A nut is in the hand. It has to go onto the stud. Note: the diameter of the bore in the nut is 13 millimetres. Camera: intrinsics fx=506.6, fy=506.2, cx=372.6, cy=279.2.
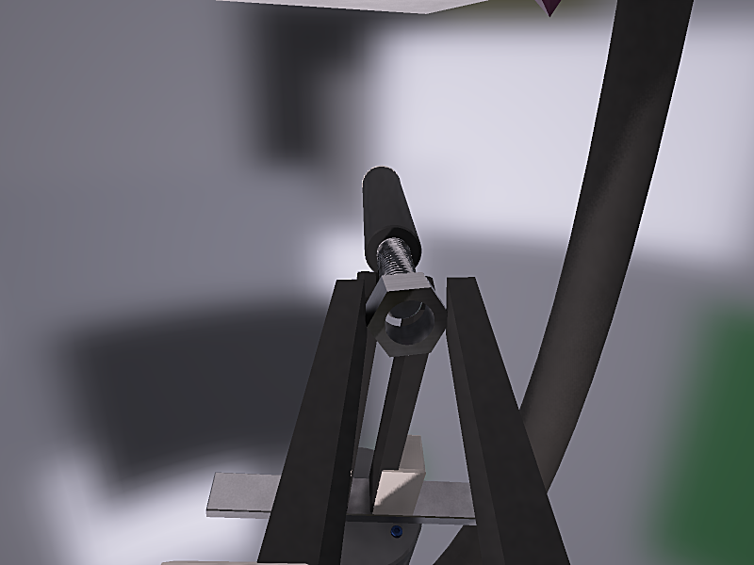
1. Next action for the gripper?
Swing the nut's rear end 6° left, pivoting on its leading end. Then guide it straight on.

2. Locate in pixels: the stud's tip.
(401, 301)

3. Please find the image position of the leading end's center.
(402, 305)

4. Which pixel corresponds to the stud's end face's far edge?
(405, 319)

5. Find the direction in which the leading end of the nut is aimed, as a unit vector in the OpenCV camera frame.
[-0.12, -0.40, 0.91]

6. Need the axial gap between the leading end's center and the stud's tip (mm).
2.7

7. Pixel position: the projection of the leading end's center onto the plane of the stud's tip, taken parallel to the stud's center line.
(401, 301)

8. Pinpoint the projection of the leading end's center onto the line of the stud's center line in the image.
(402, 305)

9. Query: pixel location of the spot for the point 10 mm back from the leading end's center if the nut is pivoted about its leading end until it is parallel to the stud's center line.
(405, 323)
